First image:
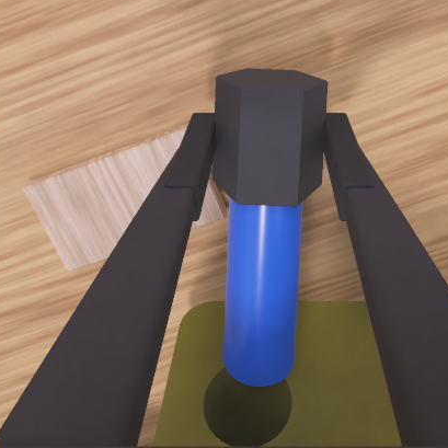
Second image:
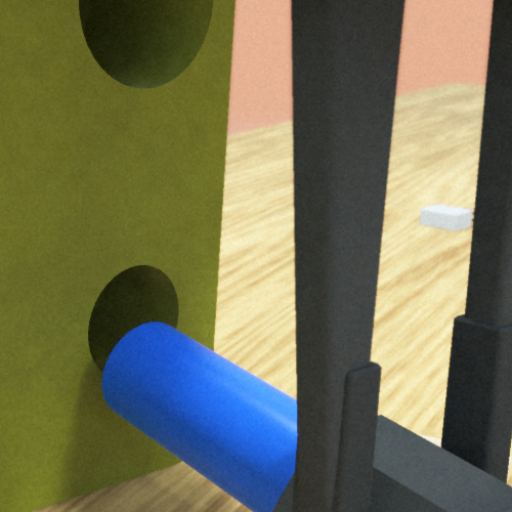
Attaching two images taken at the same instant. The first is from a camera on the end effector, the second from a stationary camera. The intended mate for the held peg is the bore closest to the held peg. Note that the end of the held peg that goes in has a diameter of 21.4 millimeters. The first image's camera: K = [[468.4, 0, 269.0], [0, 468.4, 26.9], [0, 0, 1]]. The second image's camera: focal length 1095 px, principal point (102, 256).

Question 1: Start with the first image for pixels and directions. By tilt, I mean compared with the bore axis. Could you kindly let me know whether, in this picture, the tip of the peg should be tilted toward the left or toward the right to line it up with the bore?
The tip should be tilted toward the right.
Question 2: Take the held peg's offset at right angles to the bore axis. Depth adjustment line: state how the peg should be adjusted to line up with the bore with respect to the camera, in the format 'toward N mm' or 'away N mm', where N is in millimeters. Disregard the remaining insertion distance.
toward 7.7 mm
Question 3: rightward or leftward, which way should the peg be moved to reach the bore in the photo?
leftward
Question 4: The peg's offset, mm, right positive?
3.3 mm
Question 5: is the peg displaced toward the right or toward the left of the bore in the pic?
toward the right
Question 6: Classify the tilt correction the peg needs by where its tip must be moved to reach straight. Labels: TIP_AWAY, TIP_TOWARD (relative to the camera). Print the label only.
TIP_AWAY
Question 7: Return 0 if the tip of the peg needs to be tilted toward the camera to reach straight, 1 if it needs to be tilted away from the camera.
1
